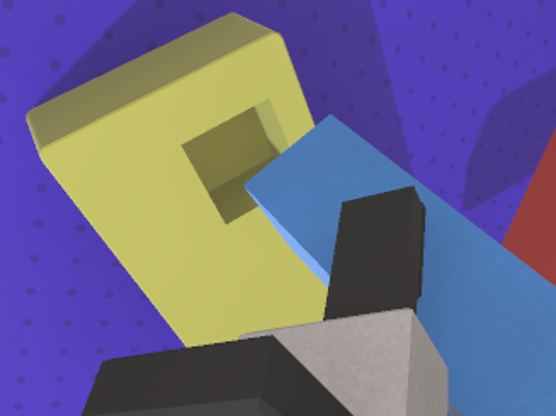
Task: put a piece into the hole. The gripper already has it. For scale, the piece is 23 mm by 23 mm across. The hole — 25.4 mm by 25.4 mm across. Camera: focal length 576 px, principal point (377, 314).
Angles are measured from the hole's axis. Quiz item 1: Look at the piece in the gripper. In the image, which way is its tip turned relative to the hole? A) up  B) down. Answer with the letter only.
A

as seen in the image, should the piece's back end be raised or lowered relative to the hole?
it should be raised.

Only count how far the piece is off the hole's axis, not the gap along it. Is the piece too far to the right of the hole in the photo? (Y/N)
Y

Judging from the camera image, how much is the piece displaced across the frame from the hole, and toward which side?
1.7 mm toward the right

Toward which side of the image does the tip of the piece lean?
Left

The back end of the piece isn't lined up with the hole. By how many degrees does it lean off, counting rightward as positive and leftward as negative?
+5°

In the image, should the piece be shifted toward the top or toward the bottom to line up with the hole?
Toward the bottom

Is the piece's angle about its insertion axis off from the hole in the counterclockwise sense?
Yes.
